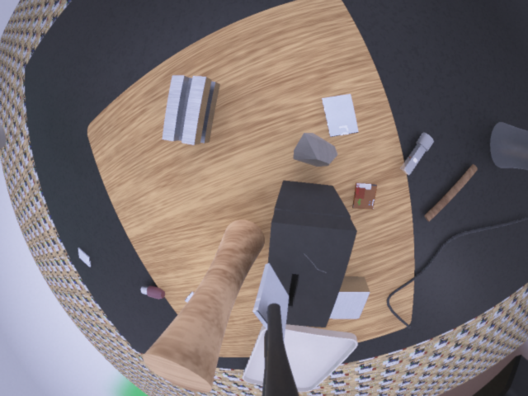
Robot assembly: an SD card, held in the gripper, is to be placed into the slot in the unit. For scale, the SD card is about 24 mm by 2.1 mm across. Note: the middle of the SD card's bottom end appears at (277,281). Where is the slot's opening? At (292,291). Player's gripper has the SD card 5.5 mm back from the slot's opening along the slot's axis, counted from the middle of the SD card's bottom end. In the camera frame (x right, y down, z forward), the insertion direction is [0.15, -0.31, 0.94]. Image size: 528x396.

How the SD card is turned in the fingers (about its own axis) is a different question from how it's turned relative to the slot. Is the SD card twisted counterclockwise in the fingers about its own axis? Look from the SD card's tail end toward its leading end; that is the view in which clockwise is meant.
yes
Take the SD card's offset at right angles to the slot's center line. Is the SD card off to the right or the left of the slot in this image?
The left
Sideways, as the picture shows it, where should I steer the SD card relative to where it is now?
Further right
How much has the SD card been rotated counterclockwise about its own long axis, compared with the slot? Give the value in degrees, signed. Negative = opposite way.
30.4
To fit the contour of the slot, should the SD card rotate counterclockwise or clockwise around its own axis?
clockwise
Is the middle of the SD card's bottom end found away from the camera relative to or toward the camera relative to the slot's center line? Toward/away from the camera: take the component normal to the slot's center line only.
toward
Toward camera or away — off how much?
11.7 mm toward the camera.
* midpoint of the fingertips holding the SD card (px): (271,320)
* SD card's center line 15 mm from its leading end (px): (274,301)
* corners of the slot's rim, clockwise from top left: (292,274), (298,275), (292,307), (286,306)
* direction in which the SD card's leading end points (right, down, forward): [0.15, -0.31, 0.94]
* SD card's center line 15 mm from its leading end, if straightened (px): (274,301)
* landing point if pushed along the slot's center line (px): (278,274)
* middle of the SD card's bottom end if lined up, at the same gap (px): (291,298)
